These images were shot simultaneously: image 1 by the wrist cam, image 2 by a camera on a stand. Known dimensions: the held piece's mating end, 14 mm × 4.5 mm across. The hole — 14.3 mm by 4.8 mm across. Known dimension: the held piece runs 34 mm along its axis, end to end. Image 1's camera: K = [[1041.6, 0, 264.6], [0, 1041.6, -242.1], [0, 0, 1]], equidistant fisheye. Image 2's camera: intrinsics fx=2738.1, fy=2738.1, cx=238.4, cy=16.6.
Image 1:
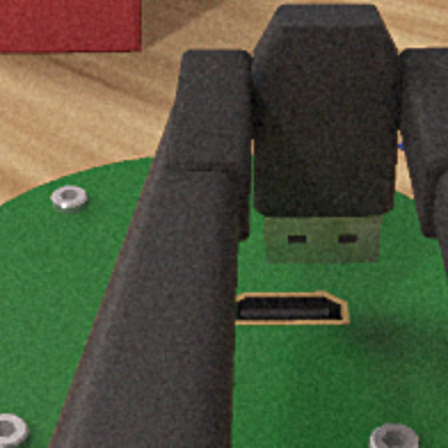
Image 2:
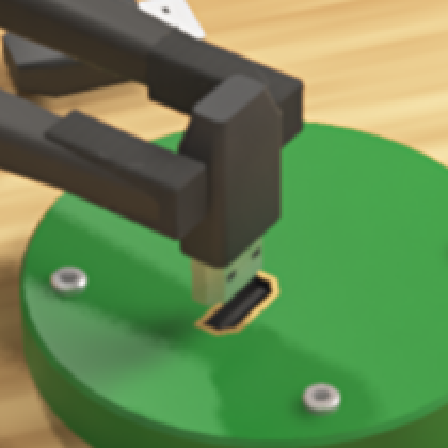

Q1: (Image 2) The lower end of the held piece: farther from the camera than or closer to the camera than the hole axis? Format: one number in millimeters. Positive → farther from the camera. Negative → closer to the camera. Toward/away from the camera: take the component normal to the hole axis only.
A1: -4.3
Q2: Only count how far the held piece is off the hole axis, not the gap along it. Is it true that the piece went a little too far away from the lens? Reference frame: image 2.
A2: No
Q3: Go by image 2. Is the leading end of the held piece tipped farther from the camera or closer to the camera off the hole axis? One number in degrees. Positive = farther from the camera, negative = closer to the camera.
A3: 0
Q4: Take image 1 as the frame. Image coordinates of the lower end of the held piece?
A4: (320, 254)
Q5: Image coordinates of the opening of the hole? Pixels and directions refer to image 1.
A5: (285, 308)
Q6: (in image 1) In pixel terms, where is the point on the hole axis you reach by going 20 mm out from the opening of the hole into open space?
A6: (286, 186)
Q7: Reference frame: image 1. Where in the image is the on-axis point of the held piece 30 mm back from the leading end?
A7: (327, 47)
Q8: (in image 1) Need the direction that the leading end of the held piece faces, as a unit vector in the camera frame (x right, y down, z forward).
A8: [0.00, 0.98, 0.21]
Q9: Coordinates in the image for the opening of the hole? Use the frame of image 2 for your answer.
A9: (241, 304)
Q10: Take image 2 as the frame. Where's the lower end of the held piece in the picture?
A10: (231, 281)
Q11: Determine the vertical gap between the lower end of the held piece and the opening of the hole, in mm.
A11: 8.3 mm
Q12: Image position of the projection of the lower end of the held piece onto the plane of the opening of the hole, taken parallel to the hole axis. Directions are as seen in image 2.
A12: (232, 323)
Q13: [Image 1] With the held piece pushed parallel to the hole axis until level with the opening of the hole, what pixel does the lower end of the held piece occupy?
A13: (319, 301)
